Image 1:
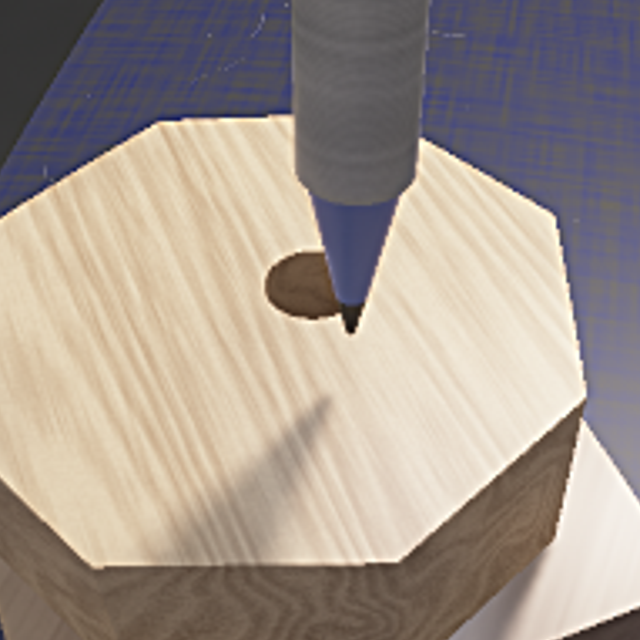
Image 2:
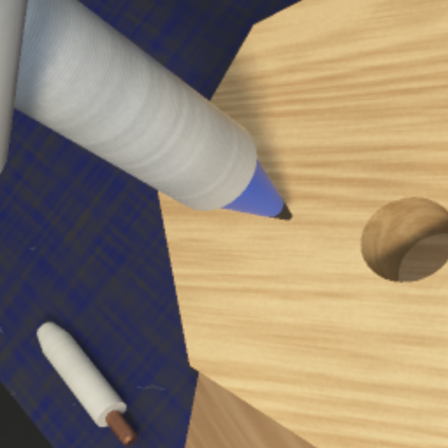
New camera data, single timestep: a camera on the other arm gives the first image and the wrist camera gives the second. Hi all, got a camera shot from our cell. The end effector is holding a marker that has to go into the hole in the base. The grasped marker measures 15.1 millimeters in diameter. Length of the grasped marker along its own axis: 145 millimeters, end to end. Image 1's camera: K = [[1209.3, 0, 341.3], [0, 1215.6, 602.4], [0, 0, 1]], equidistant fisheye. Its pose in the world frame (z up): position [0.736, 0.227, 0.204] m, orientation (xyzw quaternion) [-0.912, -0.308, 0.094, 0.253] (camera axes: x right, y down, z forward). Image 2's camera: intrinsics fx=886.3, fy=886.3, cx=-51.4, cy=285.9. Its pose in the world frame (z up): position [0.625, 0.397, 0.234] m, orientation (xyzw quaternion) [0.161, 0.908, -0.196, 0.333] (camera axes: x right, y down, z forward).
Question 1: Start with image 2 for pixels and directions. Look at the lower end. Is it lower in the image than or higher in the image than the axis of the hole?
higher
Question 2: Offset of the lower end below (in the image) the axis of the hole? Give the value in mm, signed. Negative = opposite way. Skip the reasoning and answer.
-7.0
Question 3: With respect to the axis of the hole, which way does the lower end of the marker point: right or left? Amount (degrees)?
1.3° right
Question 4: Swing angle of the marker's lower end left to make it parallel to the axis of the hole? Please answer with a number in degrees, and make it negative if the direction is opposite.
1.3
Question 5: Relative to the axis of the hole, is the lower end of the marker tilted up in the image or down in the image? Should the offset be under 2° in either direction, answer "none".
none
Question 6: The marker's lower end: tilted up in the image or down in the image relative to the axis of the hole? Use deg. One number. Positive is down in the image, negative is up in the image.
-1.2
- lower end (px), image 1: (350, 330)
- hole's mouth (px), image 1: (314, 283)
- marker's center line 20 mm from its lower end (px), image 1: (354, 223)
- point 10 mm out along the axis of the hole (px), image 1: (312, 235)
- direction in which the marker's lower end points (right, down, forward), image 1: [-0.01, 0.52, 0.86]
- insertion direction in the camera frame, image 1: [0.02, 0.52, 0.85]
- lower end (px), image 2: (288, 216)
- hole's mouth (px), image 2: (407, 239)
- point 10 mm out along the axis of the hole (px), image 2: (388, 222)
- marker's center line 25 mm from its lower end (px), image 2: (224, 174)
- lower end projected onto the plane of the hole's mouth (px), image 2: (304, 228)
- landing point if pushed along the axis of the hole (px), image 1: (351, 367)
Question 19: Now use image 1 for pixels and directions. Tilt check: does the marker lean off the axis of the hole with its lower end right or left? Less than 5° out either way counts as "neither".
neither
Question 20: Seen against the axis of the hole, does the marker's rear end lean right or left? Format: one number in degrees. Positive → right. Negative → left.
1.8
